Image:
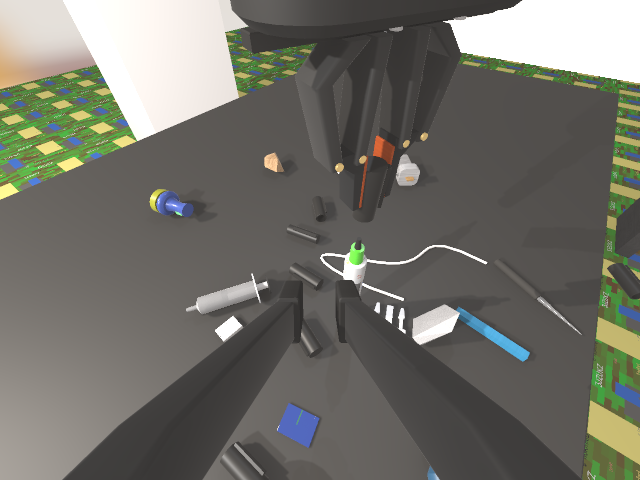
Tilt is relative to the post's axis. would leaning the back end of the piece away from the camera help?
yes
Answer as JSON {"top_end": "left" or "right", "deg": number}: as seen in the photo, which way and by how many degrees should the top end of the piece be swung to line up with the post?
{"top_end": "left", "deg": 3}
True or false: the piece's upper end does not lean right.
false
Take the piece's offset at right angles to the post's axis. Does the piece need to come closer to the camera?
No.
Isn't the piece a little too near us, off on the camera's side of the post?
Yes
